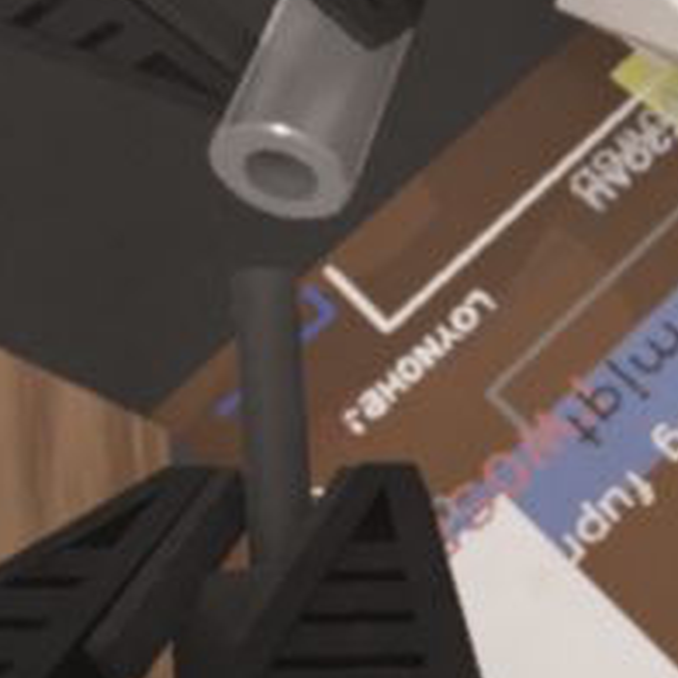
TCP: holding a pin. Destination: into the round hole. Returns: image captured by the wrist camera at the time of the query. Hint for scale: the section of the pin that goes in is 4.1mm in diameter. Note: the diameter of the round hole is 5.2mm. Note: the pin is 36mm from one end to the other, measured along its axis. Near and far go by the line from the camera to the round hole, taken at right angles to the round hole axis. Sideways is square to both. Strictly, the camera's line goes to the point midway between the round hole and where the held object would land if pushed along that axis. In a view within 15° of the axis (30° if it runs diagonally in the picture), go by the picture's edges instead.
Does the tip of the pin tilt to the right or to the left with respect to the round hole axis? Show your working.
Tip at (265, 275)
10 mm back along its center line: (273, 410)
If it were straight, that would be at (222, 382)
The difference has a component of 60.2 px to the right
At about 16.83 px/mm, that's 60.2 / 16.83 = 3.6 mm
Its rear end leans asin(3.6 / 10) = 21° that way, so its tip points to the left
So: left
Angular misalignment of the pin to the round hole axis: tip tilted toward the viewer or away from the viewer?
toward
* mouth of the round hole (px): (280, 175)
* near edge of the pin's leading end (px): (273, 268)
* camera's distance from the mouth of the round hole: 11.4 cm
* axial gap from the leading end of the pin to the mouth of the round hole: 10.7 mm
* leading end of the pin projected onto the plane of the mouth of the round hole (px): (305, 176)
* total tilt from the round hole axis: 30°
